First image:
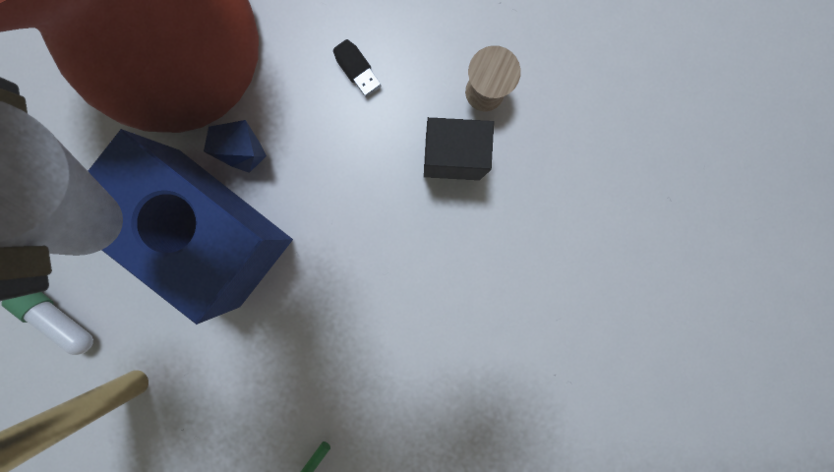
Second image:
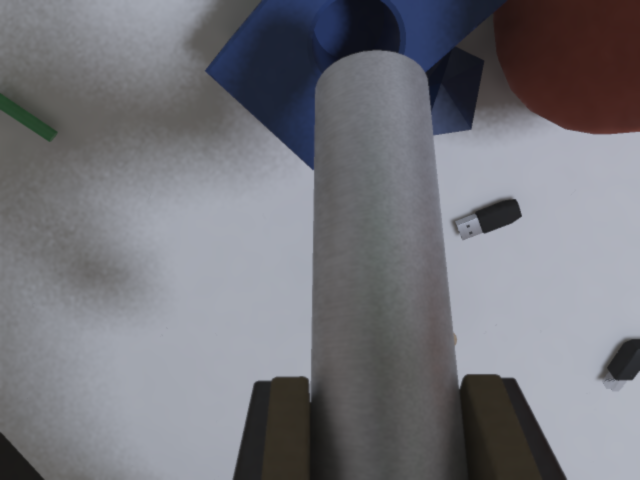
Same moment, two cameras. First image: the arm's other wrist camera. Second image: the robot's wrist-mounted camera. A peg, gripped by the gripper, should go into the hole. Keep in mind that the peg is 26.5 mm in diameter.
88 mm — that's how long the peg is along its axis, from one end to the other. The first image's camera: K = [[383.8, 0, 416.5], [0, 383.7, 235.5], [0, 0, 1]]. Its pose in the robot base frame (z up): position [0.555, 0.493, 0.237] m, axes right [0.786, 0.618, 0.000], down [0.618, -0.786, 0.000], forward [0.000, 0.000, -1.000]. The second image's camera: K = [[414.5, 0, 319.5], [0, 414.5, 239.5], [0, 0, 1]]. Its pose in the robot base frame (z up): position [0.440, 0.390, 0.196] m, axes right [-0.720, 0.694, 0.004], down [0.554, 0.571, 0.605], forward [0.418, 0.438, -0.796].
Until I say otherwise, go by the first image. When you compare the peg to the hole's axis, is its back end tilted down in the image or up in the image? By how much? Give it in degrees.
Up, 5°

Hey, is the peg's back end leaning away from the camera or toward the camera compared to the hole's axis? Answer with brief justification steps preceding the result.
If it were straight, the peg would be seen about 42° from end-on
It's seen about 11° from end-on
Its back end leans 42 - 11 = 31° toward the camera, so its tip points away from the camera
=> Toward
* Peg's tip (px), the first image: (77, 219)
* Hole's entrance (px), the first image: (164, 223)
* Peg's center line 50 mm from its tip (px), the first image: (35, 200)
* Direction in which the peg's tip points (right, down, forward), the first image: [-0.53, 0.06, 0.84]
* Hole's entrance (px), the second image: (356, 45)
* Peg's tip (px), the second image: (370, 93)
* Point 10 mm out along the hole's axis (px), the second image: (358, 53)
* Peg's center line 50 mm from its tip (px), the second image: (379, 302)
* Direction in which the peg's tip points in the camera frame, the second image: [0.01, -0.94, 0.35]
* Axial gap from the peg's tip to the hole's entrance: 48.4 mm
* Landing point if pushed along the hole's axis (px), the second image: (355, 46)
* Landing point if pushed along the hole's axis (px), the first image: (164, 223)
